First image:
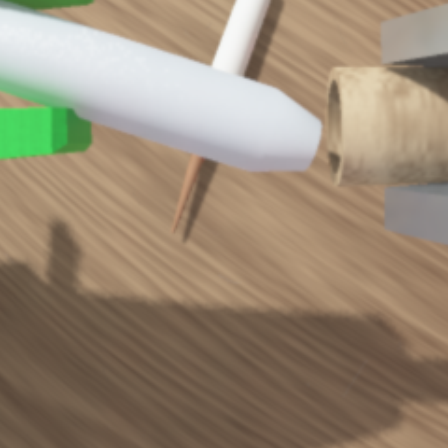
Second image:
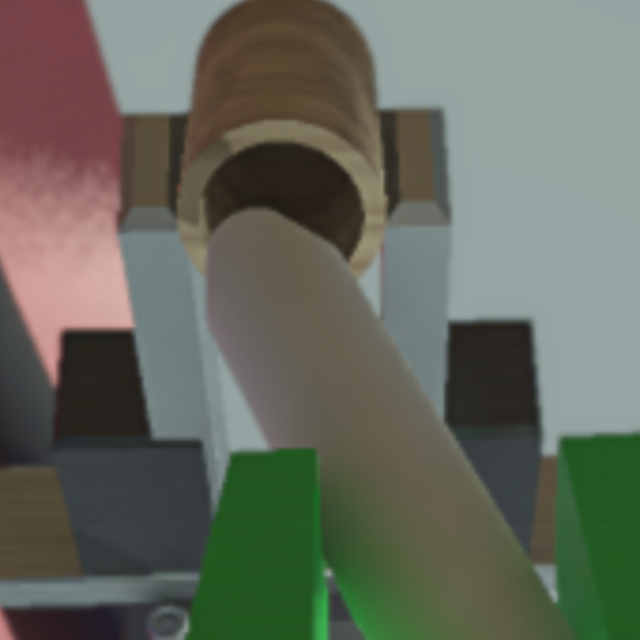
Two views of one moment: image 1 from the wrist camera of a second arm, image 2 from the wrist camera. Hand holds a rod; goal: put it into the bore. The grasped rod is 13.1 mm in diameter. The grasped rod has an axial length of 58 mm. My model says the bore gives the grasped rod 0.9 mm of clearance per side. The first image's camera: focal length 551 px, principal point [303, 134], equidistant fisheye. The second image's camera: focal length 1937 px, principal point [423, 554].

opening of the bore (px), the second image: [281, 217]
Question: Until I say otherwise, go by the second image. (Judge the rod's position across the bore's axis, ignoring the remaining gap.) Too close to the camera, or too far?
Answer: Too far.
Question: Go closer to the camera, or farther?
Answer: Closer.
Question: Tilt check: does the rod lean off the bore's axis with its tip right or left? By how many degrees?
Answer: left, 19 degrees
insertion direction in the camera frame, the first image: [1.00, -0.02, 0.09]
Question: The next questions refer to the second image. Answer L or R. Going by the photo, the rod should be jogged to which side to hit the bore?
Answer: R
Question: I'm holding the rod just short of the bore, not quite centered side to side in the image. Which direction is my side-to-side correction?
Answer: Rightward.
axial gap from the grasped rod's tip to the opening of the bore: 3.7 mm
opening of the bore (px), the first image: [334, 126]
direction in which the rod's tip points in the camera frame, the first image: [0.93, 0.30, 0.22]
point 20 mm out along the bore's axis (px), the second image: [278, 330]
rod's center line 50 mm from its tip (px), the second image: [465, 632]
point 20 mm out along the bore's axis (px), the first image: [204, 129]
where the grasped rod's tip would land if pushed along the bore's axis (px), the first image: [335, 144]
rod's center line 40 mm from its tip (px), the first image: [60, 64]
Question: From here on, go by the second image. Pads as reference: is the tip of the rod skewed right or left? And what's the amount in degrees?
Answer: left, 19 degrees
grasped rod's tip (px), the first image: [311, 145]
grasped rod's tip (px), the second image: [250, 248]
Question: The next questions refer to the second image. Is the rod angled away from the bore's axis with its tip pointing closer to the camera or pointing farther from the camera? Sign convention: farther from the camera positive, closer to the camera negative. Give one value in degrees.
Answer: -6
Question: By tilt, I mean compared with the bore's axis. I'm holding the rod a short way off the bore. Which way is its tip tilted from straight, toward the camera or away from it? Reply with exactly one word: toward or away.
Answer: toward
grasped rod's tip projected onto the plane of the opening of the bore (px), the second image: [251, 228]
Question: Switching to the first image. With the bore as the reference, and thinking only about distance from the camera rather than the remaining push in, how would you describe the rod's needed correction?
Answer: Further from the camera
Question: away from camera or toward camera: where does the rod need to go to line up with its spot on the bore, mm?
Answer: away from camera, 1.0 mm
